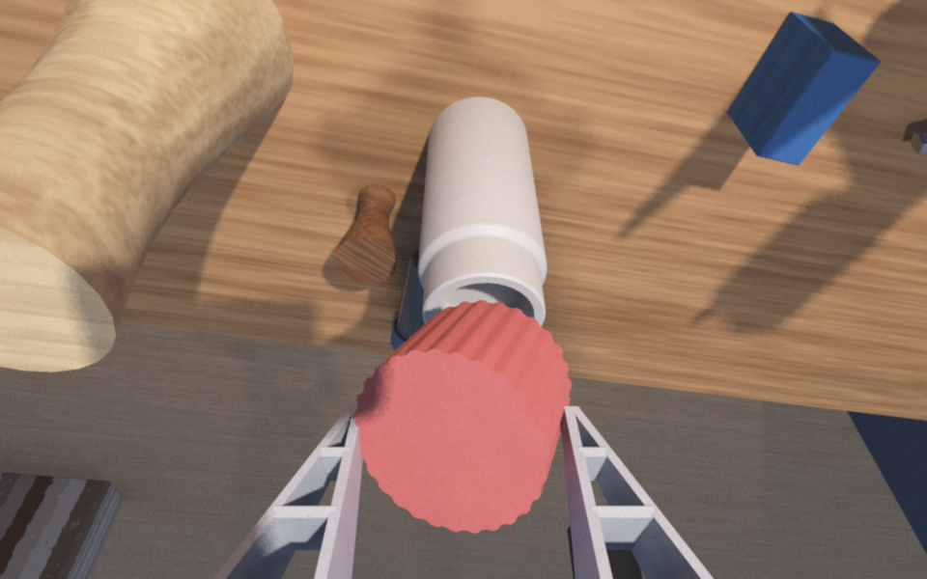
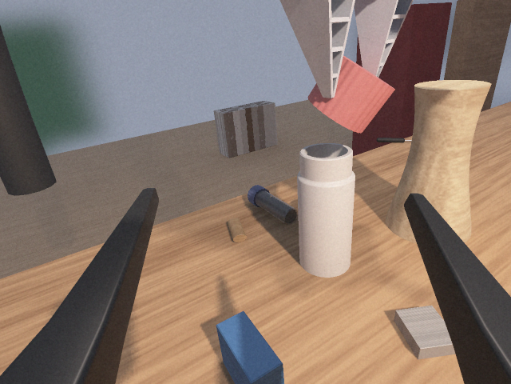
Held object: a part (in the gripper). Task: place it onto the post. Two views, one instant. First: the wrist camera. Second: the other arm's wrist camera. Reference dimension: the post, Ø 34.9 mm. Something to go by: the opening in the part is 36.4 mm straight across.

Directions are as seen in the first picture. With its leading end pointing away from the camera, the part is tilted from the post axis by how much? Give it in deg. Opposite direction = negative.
30
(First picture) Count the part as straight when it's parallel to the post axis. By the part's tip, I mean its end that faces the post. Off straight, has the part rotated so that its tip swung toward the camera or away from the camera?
Away from the camera
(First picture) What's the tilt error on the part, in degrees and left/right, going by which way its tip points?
17° right
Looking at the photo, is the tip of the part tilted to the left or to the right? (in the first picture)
To the right.
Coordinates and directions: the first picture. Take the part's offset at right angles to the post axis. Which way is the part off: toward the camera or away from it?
Toward the camera, 6.5 mm.
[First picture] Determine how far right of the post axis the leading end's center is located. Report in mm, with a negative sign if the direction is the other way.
0.5
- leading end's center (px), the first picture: [488, 378]
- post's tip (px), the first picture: [483, 318]
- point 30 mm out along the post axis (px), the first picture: [487, 411]
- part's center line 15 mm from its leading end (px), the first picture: [468, 408]
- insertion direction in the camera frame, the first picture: [0.00, -0.73, 0.69]
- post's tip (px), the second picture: [325, 150]
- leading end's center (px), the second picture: [335, 114]
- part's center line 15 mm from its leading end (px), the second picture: [349, 92]
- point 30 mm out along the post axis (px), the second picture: [326, 105]
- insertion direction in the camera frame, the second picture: [0.09, 0.90, 0.43]
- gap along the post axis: 24.9 mm
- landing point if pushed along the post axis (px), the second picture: [334, 152]
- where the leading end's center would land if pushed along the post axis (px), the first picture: [485, 302]
